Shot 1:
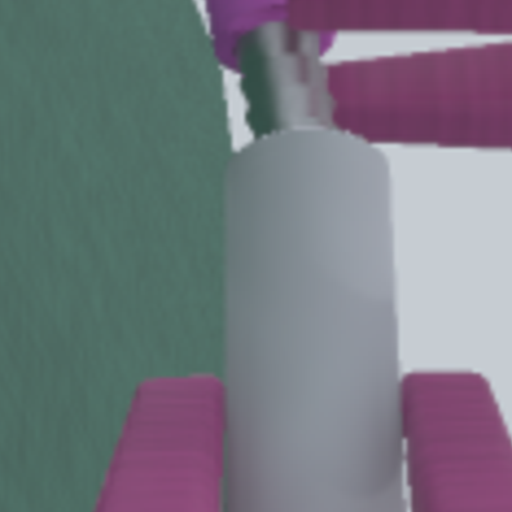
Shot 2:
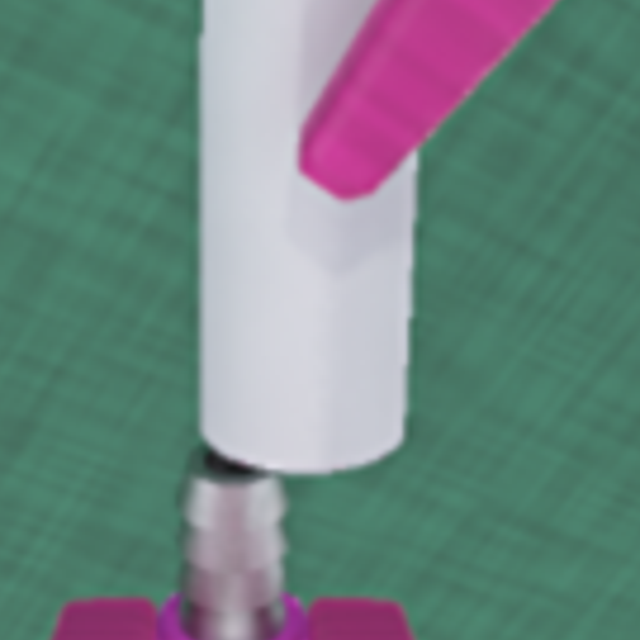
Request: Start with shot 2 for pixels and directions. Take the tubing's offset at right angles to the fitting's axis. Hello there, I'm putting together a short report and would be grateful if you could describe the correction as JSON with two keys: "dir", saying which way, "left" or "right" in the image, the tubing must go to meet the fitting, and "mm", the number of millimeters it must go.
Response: {"dir": "left", "mm": 5}
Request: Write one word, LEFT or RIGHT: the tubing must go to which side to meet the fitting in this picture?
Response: LEFT
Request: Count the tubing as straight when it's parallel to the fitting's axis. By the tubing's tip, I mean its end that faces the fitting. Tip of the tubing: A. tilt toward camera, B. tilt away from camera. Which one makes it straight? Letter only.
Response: B
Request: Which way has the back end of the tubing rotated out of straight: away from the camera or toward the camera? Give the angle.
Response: Away from the camera, 9°
